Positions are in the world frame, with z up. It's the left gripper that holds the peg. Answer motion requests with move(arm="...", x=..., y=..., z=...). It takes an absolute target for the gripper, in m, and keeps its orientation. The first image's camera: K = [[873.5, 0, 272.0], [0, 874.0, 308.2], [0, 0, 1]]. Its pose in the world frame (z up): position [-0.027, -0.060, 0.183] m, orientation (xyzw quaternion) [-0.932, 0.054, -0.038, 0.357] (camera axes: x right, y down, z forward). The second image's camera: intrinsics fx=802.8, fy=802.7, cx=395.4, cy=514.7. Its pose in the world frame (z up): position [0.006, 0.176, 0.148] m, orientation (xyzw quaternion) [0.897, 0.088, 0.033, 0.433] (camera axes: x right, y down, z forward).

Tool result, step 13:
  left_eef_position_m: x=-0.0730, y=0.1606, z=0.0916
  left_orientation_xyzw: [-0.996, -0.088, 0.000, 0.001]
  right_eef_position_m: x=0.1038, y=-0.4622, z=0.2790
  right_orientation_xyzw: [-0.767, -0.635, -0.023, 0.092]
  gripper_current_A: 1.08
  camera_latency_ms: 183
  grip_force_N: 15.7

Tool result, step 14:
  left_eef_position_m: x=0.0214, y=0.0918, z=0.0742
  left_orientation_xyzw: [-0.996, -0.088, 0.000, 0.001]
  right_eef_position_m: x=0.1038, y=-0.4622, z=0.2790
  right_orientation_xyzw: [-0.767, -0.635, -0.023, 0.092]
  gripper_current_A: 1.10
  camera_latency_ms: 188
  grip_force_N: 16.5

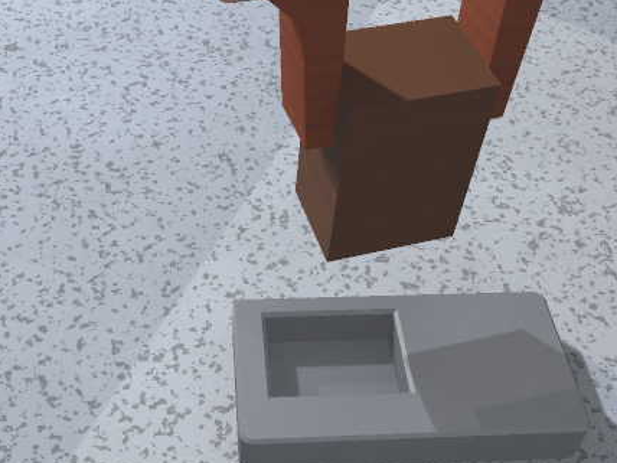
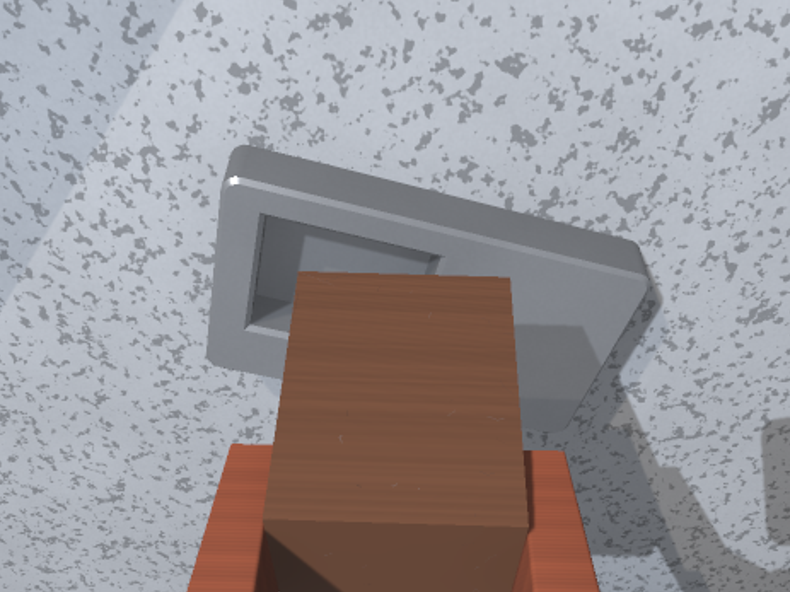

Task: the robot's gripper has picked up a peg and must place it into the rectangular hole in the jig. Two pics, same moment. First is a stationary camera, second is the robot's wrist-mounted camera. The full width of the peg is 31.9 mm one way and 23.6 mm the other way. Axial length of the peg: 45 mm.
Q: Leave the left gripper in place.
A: move(arm="left", x=0.0214, y=0.0918, z=0.0742)

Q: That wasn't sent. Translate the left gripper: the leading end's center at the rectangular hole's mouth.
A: move(arm="left", x=0.0118, y=0.0746, z=0.0438)
